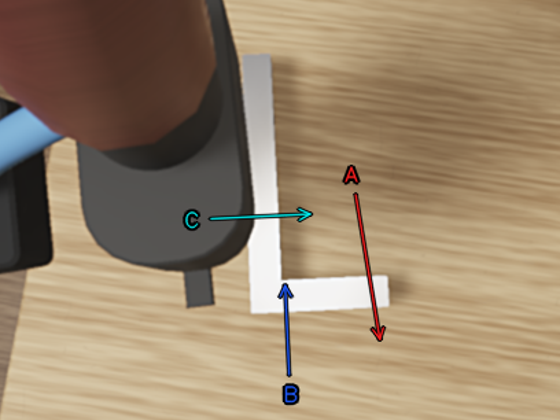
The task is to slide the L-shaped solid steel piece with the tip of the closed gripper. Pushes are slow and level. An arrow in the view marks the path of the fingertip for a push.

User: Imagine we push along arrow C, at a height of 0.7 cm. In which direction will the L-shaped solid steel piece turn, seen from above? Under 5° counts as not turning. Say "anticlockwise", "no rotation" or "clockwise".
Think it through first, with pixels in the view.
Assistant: The push goes from (210, 218) to (310, 214).
In the view, it goes mostly right.
The center of mass is at (282, 214).
The push's line passes through the center of mass.
Pushing right, through the center of mass, slides it with almost no turn.
Answer: no rotation
